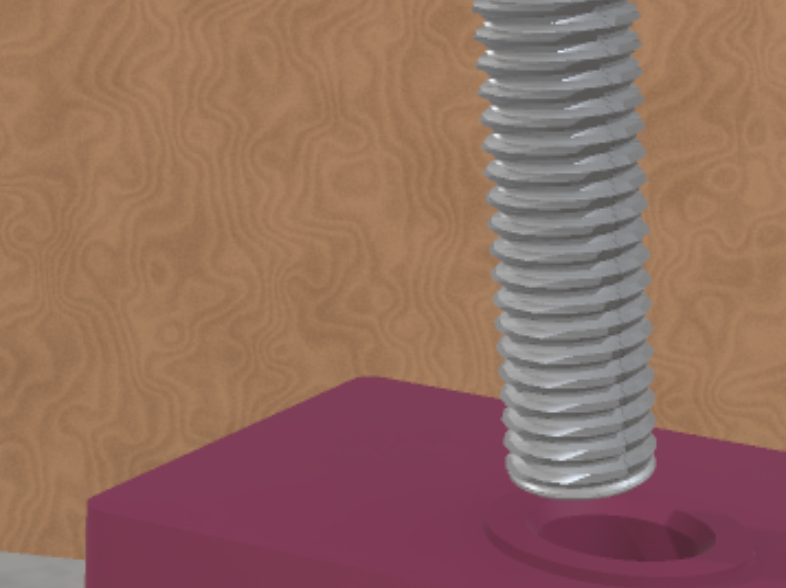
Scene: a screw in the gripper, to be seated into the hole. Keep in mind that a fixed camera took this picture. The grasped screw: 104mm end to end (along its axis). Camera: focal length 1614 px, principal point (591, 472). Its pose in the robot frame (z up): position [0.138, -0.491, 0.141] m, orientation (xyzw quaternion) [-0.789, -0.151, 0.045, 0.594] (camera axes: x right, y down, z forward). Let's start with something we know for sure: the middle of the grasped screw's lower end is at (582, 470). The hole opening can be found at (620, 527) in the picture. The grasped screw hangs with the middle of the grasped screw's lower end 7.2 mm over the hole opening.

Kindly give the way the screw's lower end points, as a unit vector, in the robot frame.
[0.11, 0.17, -0.98]

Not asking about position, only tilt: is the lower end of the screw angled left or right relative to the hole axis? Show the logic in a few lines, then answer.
Lower end at (582, 470)
50 mm back along its center line: (560, 84)
If it were straight, that would be at (625, 79)
The difference has a component of 62.8 px left
At about 8.35 px/mm, that's 62.8 / 8.35 = 7.5 mm
Its top leans asin(7.5 / 50) = 9° that way, so its lower end points right
Final answer: Right

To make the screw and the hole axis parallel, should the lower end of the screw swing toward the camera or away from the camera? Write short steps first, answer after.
If it were straight, the screw would be seen about 73° from end-on
It's seen about 66° from end-on
Its top leans 73 - 66 = 7° toward the camera, so its lower end points away from the camera
Final answer: Toward

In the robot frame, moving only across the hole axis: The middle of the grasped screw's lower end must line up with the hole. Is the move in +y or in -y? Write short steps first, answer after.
Move right ≈ 5.9 mm, along [0.97, 0.25, 0.00]
Move away from the camera ≈ 0.3 mm, along [-0.25, 0.97, 0.00]
y: 5.9 × 0.25 + 0.3 × 0.97 = 1.8 mm
Final answer: +y

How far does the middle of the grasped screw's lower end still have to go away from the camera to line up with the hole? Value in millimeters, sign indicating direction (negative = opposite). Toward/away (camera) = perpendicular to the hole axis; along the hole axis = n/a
0.3

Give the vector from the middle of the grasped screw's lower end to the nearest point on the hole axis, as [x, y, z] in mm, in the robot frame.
[5.6, 1.8, 0.0]
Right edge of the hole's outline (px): (700, 536)
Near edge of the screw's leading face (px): (579, 500)
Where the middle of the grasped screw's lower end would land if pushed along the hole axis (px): (576, 522)
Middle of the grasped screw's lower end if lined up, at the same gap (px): (626, 475)
